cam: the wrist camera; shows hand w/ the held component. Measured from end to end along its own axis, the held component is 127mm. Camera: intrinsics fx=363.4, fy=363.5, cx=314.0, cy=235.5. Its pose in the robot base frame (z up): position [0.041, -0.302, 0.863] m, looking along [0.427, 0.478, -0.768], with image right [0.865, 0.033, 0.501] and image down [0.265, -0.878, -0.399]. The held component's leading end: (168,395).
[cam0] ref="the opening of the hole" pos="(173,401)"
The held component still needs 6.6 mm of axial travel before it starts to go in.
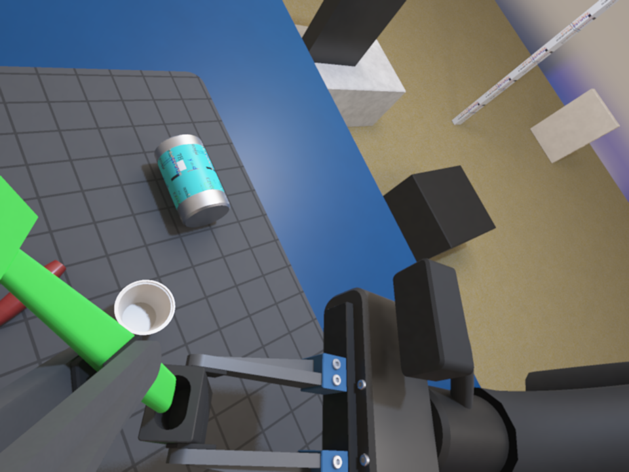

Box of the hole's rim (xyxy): [154, 375, 190, 429]
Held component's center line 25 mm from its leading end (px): (144,375)
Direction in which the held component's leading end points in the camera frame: [-0.03, 0.60, 0.80]
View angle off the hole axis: 11°
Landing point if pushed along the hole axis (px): (171,398)
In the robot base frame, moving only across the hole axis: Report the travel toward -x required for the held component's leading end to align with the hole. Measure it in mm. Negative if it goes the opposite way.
-0.8
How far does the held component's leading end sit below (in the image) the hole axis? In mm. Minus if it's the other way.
-1.2
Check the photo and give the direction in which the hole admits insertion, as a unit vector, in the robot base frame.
[0.33, -0.05, -0.94]
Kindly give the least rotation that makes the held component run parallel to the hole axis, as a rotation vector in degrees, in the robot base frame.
[5, 9, 1]
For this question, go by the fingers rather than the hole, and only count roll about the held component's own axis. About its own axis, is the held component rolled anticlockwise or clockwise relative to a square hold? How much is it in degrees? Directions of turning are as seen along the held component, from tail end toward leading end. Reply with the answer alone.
0°
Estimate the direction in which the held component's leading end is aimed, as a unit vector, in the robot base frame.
[0.48, -0.14, -0.87]
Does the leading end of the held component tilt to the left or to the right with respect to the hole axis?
Right
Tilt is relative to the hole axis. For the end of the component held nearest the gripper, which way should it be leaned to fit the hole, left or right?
right
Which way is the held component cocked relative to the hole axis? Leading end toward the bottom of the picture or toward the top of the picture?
Down
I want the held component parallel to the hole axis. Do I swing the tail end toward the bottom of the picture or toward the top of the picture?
Down
